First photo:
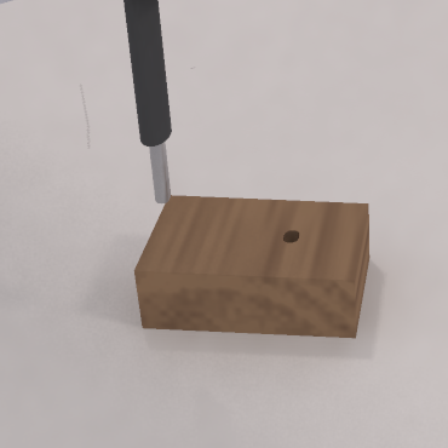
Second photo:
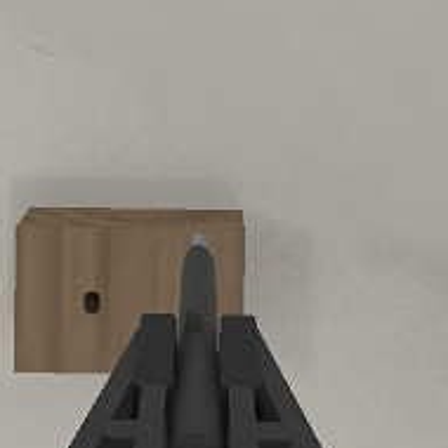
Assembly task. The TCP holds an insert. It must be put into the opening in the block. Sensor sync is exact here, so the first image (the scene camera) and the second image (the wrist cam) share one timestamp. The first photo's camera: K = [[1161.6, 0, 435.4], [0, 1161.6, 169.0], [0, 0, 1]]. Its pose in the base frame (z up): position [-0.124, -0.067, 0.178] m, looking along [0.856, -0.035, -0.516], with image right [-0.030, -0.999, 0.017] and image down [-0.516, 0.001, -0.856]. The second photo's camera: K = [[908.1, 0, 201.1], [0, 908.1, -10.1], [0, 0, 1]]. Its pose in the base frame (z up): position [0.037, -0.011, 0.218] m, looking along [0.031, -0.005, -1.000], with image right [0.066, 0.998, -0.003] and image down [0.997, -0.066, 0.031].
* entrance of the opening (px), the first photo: (291, 236)
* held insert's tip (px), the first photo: (163, 198)
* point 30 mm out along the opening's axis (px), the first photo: (285, 128)
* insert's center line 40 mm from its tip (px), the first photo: (144, 27)
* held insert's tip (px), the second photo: (198, 244)
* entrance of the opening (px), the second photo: (91, 302)
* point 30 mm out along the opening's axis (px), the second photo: (72, 361)
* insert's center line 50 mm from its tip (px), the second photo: (197, 366)
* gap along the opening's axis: 22.9 mm
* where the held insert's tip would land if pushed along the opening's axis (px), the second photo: (199, 212)
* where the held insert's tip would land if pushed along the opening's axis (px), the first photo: (173, 282)
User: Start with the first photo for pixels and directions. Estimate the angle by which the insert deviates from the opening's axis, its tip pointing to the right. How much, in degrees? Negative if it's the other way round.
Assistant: 0
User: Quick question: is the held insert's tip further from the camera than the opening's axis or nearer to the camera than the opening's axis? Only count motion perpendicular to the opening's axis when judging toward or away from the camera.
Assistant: nearer
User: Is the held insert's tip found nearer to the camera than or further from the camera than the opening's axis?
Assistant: nearer
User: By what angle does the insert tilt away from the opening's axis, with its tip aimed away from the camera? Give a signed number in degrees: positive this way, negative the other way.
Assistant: -2
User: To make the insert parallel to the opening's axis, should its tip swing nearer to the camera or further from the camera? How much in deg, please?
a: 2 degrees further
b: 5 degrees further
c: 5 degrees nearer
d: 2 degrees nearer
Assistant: a
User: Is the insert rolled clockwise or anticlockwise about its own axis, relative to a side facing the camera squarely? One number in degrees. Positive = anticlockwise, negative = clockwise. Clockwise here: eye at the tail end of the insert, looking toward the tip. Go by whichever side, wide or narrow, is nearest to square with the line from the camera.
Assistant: -16
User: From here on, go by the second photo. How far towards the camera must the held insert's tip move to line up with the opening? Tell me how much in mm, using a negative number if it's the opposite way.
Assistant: -24.7
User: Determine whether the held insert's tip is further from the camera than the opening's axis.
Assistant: no
